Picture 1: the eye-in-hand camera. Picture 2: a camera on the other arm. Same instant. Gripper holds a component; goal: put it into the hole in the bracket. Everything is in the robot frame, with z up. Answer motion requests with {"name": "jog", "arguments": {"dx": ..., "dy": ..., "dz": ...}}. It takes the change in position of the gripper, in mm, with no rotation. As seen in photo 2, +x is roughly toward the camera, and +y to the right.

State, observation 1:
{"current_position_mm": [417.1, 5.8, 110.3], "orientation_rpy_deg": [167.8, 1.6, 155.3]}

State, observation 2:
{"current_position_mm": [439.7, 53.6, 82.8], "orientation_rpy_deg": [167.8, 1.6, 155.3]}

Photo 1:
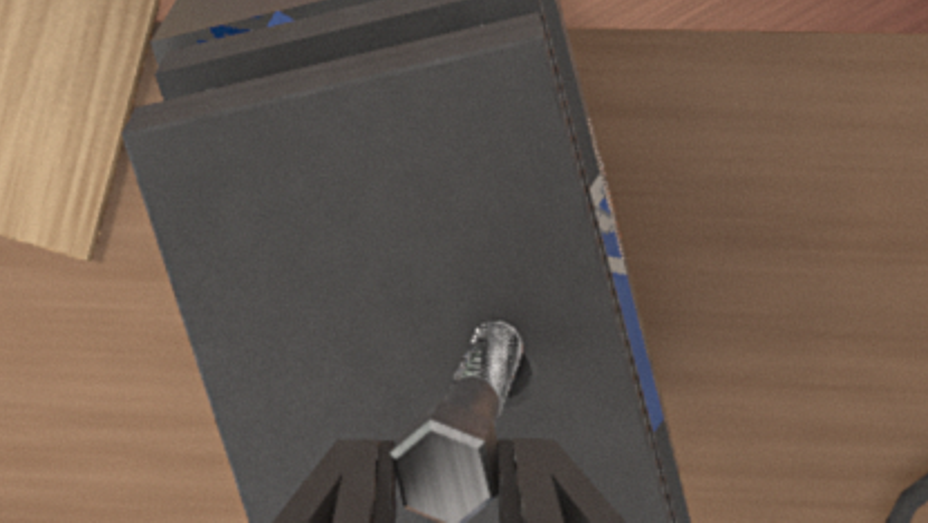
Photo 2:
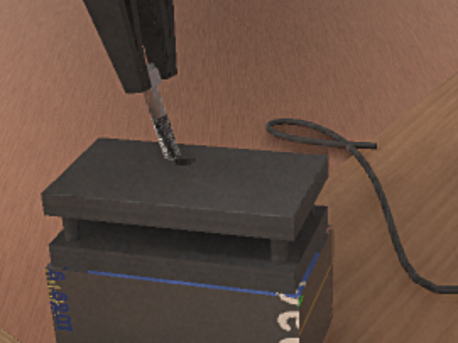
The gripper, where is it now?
[439.7, 53.6, 82.8]
